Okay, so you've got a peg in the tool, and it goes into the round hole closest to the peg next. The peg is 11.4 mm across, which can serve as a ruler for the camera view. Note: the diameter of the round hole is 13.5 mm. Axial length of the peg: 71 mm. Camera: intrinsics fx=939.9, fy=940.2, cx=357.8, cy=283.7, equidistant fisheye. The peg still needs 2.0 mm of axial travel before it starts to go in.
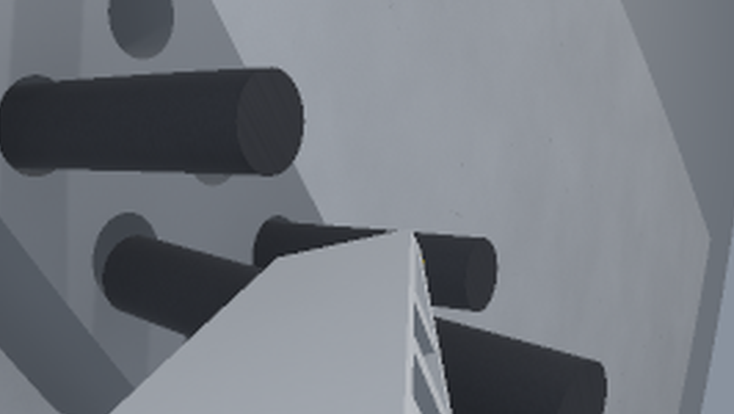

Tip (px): (134, 273)
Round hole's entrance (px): (127, 258)
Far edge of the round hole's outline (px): (158, 262)
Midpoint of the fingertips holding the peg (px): (373, 309)
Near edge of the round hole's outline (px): (93, 253)
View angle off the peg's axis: 39°
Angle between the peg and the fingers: 57°
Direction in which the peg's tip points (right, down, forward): [-0.77, -0.20, 0.61]
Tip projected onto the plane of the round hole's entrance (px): (124, 272)
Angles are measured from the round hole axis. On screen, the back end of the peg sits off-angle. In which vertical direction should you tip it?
Up
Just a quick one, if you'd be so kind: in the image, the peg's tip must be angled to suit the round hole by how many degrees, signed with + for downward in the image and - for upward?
+7°
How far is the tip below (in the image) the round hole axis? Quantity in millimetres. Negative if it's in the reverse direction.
2.1
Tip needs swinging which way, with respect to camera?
Toward the camera.
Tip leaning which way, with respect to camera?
Away from the camera.
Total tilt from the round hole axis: 9°
